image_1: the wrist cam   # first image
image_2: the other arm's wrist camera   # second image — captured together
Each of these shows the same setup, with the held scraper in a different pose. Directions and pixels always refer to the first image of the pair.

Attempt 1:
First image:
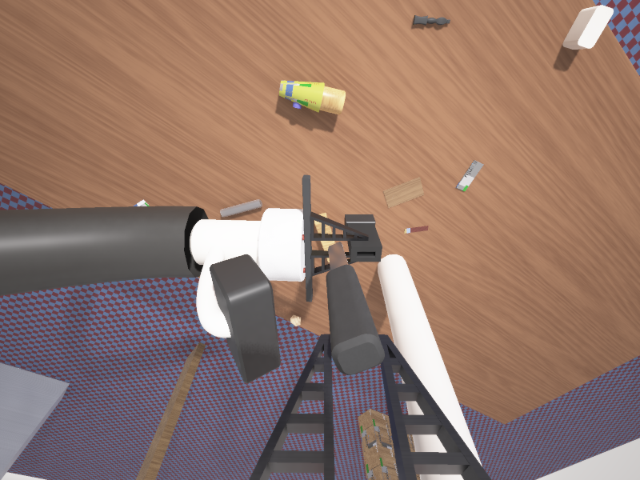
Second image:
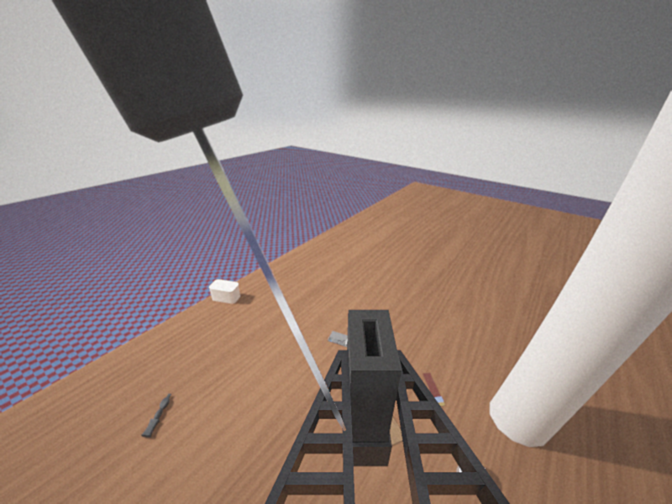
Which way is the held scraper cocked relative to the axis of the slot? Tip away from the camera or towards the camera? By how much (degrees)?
Away, 15°
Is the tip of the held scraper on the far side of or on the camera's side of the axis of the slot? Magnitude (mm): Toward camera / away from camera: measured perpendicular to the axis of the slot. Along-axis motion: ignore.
Camera's side, 17 mm
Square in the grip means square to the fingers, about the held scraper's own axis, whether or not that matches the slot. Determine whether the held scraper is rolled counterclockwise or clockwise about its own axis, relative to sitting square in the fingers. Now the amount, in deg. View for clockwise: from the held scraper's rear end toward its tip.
Counterclockwise, 24°
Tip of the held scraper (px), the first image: [334, 244]
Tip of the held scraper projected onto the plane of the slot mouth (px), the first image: [334, 242]
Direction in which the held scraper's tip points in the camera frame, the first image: [-0.01, -0.25, 0.97]

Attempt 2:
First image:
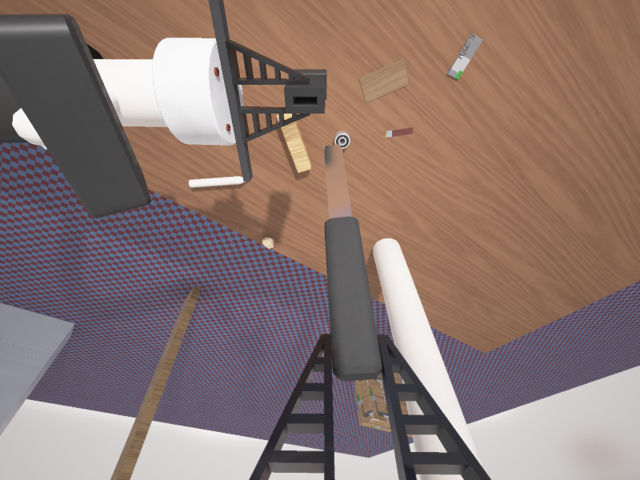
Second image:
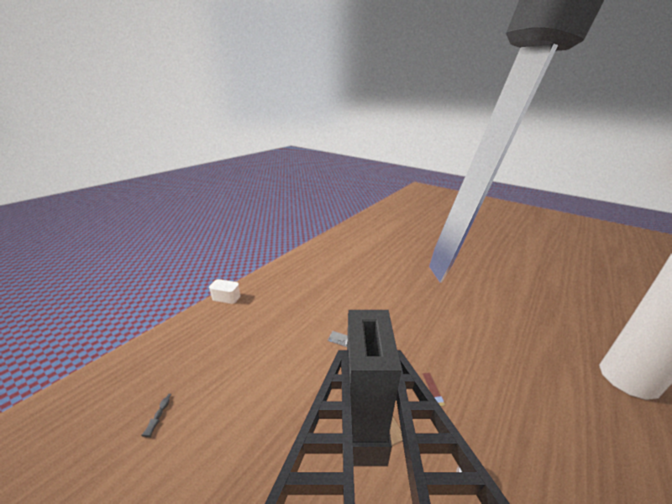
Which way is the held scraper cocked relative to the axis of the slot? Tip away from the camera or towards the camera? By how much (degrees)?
Towards, 12°
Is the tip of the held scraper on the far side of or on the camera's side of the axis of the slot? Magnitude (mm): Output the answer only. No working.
Far side, 24 mm
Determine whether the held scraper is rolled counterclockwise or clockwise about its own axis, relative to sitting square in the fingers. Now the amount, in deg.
Counterclockwise, 6°
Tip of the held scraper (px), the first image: [332, 145]
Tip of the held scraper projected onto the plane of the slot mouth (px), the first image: [332, 138]
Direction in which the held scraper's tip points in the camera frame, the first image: [-0.03, -0.78, 0.63]

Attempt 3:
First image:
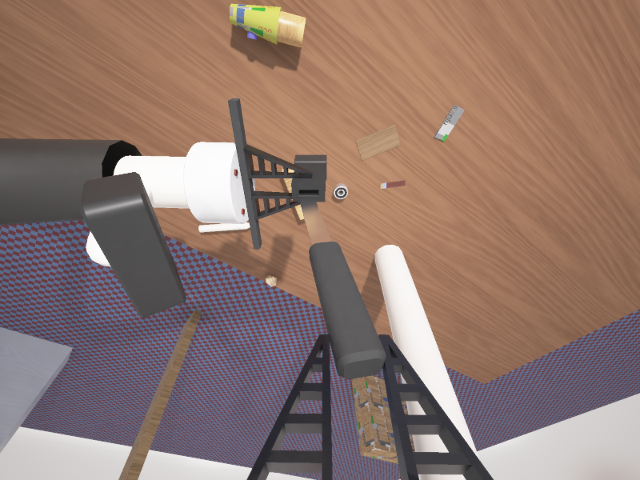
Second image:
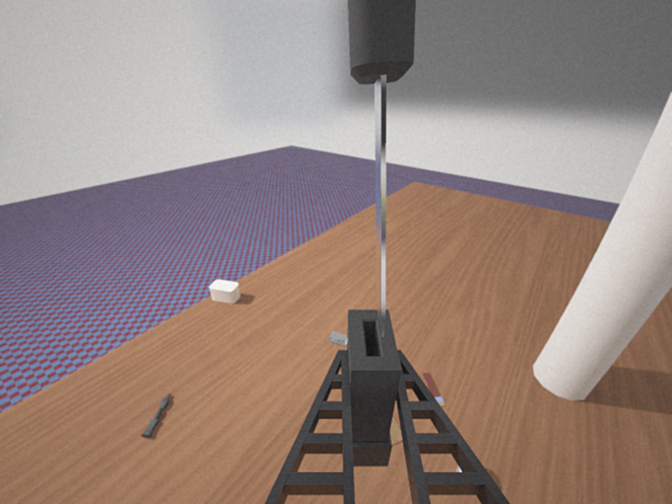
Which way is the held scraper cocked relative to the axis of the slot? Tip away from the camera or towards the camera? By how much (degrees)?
Away, 5°
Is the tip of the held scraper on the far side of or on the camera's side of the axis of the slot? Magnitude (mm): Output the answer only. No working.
Far side, 3 mm
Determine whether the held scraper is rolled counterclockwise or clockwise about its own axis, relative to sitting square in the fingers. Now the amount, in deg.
0°
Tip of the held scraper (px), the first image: [306, 199]
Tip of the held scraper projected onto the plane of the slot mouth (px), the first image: [307, 195]
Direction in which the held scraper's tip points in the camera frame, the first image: [-0.17, -0.53, 0.83]
